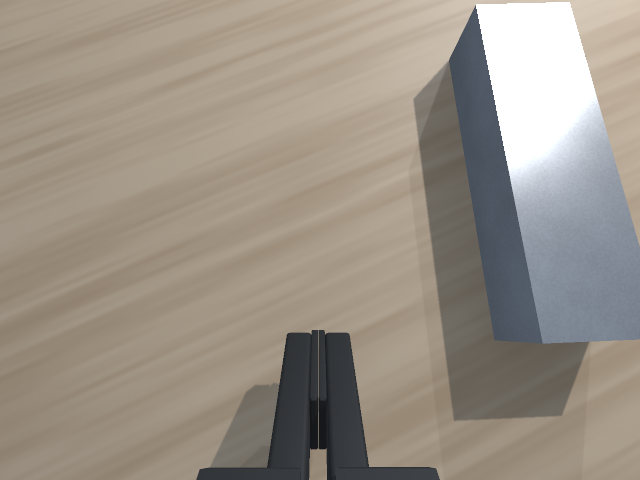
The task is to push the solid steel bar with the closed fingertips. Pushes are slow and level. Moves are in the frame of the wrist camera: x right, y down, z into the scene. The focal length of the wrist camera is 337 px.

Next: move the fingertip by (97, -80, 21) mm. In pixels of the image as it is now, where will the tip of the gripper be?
(570, 125)

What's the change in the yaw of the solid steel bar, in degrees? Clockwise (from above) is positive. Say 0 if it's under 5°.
0
